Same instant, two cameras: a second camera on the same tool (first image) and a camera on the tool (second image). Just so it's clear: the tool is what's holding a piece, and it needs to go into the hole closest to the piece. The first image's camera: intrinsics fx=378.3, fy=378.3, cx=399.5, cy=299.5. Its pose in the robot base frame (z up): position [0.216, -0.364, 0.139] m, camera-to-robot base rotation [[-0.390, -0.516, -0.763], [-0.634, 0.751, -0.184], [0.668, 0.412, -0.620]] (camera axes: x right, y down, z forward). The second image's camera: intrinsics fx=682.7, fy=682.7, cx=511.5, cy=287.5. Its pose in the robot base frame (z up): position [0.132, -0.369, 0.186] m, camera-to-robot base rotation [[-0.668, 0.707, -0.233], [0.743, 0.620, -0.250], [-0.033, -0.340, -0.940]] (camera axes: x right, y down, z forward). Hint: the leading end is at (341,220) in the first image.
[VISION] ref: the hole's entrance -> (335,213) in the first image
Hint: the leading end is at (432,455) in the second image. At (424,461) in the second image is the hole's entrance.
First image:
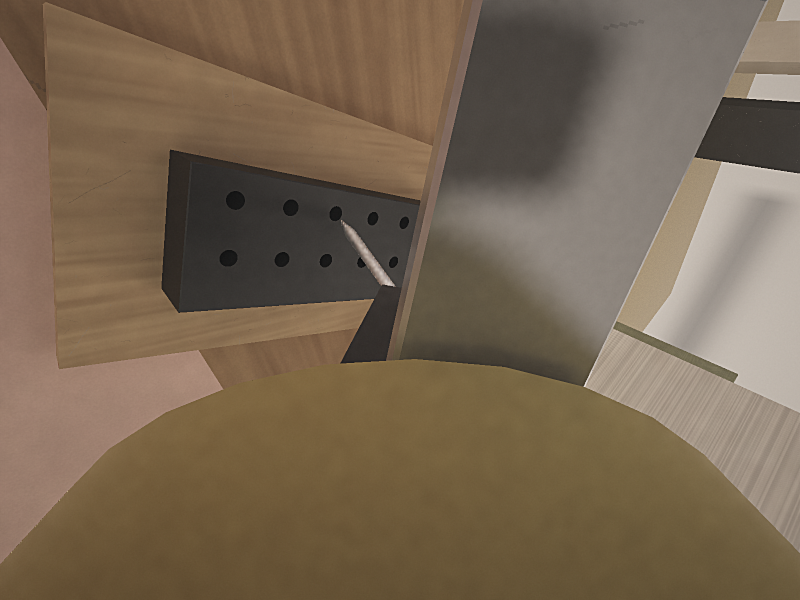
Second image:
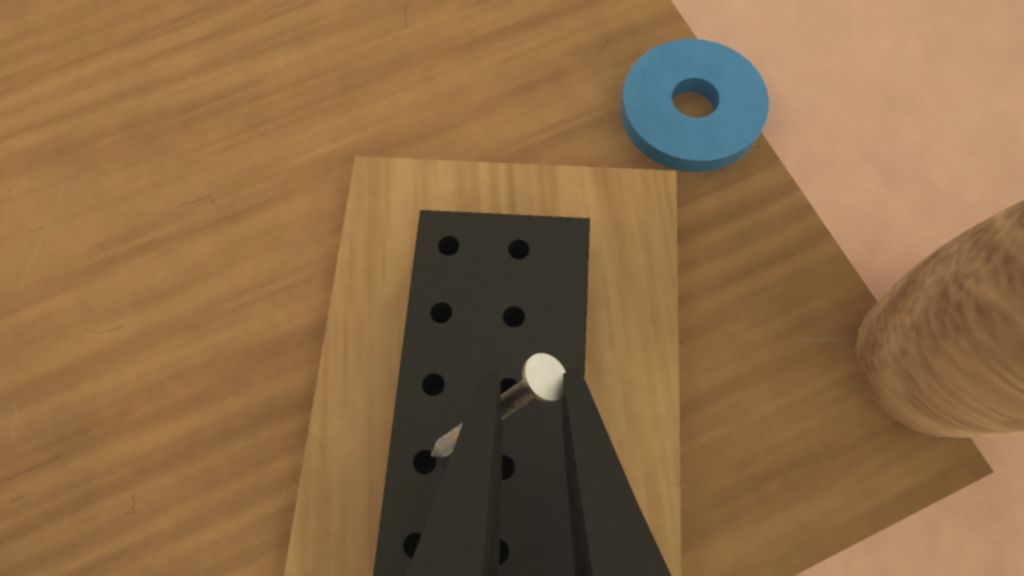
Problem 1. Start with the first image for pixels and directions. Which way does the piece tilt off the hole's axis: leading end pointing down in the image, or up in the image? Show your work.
Leading end at (341,220)
20 mm back along its center line: (372,263)
If it were straight, that would be at (375,237)
The difference has a component of 25.8 px down in the image
At about 2.95 px/mm, that's 25.8 / 2.95 = 8.7 mm
Its rear end leans asin(8.7 / 20) = 26° that way, so its leading end points up in the image
Answer: Up
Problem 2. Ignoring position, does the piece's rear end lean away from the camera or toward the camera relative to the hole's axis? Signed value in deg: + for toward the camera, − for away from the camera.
-23
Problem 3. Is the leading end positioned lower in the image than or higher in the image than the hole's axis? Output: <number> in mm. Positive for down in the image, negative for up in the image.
1.4
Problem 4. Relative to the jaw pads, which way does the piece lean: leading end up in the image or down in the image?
Up
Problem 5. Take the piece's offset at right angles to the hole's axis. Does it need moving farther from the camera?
No.
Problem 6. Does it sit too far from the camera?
Yes.
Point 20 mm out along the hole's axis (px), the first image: (370,230)
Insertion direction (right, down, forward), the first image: [-0.67, -0.41, 0.62]
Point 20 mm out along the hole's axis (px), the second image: (409,451)
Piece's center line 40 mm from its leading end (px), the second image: (523,392)
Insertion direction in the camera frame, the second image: [0.03, 0.34, 0.94]
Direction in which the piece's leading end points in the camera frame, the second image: [-0.50, 0.46, 0.73]
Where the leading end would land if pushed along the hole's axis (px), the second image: (433,455)
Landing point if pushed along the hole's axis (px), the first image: (338,219)
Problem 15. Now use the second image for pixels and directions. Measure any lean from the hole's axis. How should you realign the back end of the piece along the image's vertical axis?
Tilt it down
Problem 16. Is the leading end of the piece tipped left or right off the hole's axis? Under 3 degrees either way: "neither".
Left
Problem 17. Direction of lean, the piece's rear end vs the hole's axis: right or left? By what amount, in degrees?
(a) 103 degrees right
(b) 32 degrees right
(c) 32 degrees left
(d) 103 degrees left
b
